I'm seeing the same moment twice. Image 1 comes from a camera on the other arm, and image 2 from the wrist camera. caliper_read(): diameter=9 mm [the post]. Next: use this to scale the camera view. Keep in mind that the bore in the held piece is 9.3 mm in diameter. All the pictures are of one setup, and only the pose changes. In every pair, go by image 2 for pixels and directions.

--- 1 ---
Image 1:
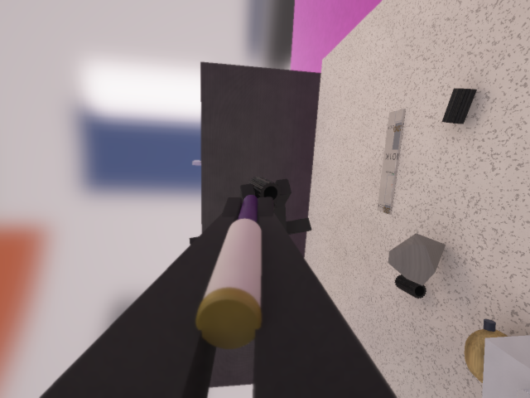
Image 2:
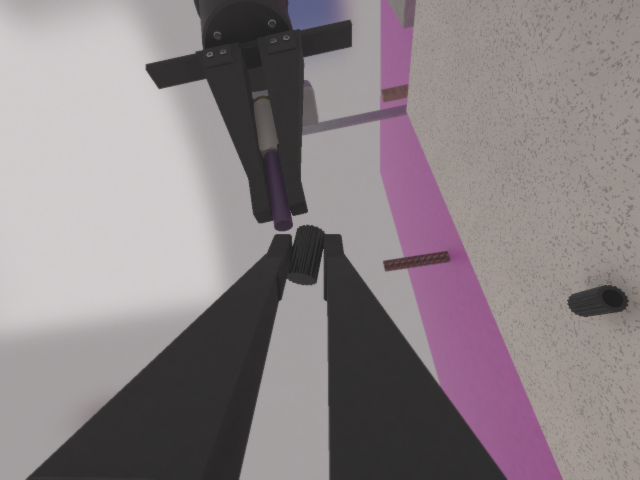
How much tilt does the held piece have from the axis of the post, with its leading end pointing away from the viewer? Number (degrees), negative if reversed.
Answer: -1
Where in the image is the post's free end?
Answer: (283, 226)

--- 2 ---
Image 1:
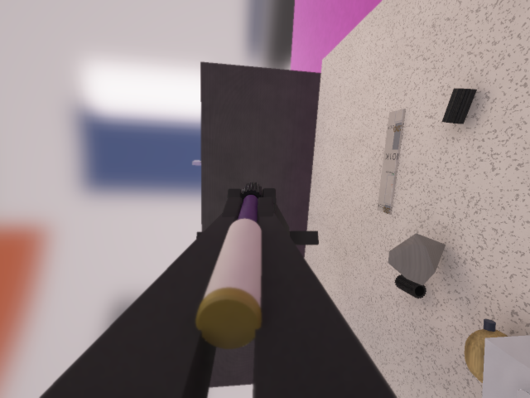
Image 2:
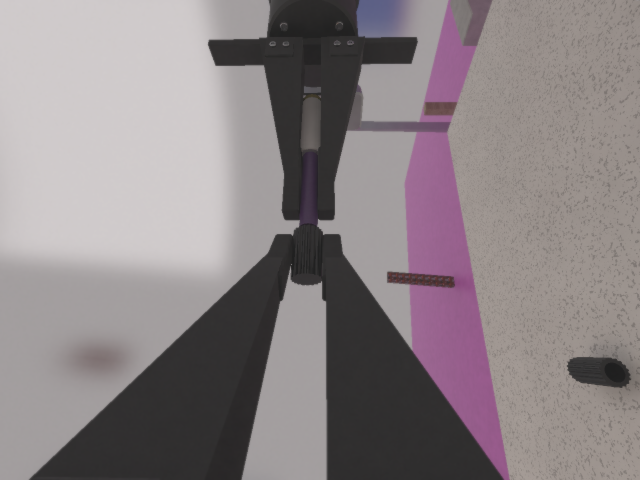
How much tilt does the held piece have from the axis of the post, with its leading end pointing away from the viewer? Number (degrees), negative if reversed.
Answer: 0
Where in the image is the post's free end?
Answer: (308, 228)

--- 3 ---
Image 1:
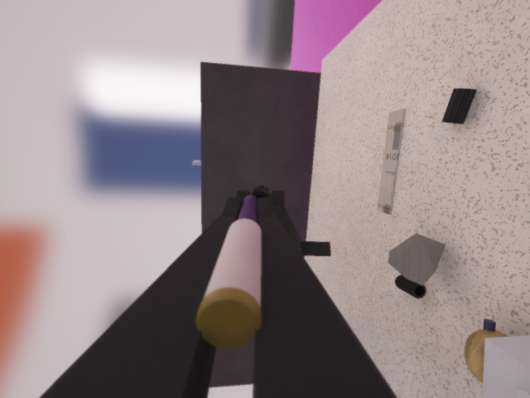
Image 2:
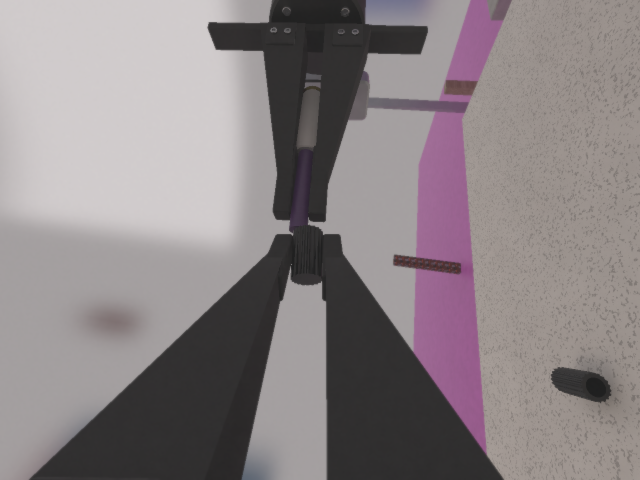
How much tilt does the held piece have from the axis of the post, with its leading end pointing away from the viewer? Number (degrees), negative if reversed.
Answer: 5
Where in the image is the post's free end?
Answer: (298, 230)

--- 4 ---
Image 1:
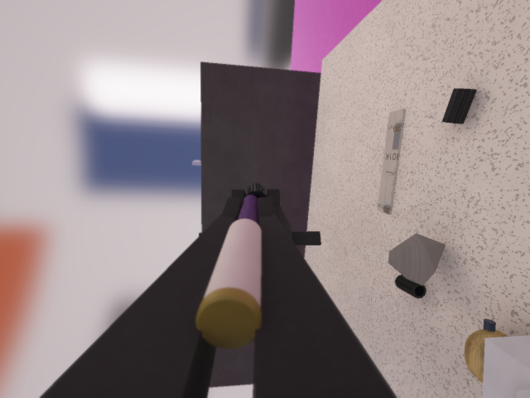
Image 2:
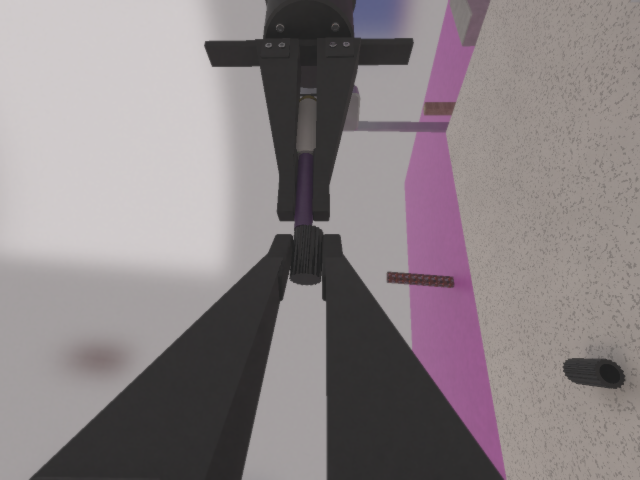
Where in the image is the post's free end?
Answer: (303, 229)
